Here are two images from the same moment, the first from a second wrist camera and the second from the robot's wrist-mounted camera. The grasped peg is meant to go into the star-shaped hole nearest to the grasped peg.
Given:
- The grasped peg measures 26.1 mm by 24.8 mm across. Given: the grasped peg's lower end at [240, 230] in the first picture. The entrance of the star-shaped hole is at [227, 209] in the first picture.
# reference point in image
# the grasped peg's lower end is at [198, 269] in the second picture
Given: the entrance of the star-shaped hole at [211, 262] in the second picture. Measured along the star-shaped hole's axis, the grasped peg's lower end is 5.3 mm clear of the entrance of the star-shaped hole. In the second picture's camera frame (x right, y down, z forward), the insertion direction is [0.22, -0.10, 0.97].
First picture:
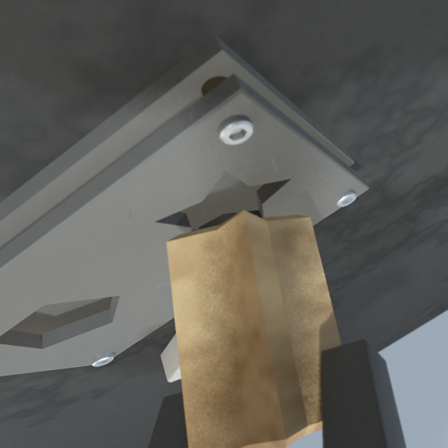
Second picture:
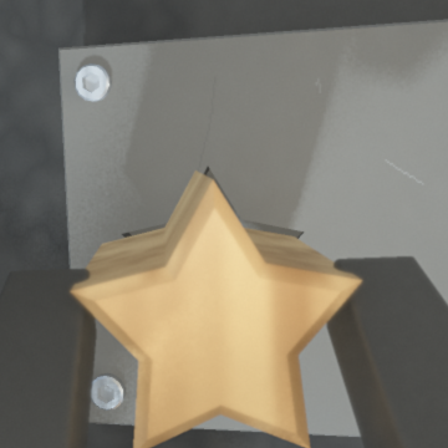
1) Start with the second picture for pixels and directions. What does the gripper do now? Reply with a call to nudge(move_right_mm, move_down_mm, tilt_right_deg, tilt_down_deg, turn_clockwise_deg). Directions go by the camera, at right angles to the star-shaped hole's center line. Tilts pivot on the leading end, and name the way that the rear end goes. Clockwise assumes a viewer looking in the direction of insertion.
nudge(0.9, -0.1, -13, 1, 0)
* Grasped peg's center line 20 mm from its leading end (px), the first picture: [259, 337]
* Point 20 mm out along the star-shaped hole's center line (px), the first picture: [264, 302]
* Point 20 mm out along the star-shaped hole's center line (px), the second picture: [184, 290]
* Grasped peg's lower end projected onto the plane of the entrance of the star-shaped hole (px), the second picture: [205, 263]
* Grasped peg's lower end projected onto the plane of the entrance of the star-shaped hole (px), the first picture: [230, 207]
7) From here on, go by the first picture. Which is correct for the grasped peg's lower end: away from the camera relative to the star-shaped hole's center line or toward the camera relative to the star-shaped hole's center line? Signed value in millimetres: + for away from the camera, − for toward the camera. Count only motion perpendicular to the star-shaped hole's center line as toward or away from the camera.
-0.5
